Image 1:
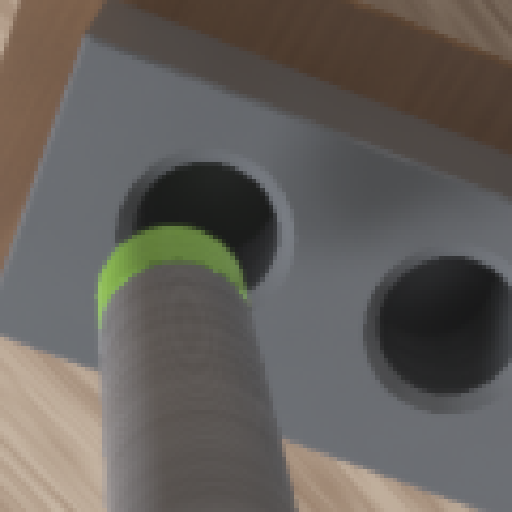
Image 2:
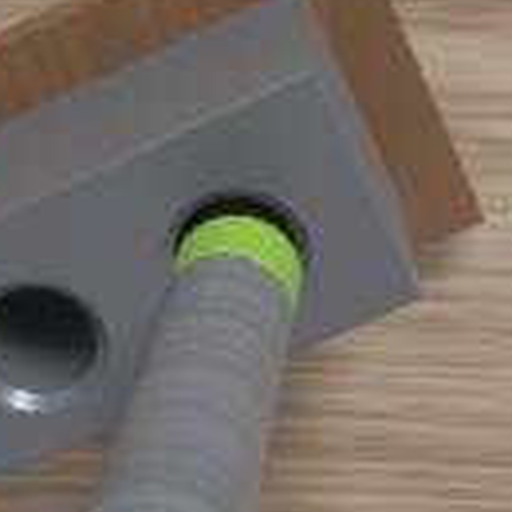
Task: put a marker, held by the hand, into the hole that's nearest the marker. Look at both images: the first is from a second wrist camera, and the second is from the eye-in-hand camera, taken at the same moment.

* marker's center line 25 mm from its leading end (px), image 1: x=182, y=378
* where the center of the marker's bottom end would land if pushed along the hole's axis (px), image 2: x=236, y=228
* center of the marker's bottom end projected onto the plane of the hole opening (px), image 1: x=175, y=264
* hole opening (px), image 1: x=205, y=238
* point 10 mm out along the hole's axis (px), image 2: x=236, y=290
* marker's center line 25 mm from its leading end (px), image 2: x=215, y=355

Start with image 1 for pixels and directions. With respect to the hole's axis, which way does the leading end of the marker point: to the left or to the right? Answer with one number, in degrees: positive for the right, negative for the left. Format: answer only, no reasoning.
-5

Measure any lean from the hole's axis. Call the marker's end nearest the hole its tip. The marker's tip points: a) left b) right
a
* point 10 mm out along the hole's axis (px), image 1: x=203, y=257
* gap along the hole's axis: 14 mm
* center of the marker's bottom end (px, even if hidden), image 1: x=171, y=293
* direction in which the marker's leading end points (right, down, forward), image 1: [-0.09, -0.45, 0.89]
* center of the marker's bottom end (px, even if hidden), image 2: x=238, y=271
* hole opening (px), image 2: x=235, y=260

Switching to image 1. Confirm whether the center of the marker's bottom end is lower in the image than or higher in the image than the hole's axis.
lower

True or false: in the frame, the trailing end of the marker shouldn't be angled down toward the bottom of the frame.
True

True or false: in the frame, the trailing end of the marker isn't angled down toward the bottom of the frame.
False

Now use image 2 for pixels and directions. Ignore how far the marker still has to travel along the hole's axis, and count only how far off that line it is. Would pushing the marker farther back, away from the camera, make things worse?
No

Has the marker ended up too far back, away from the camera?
No
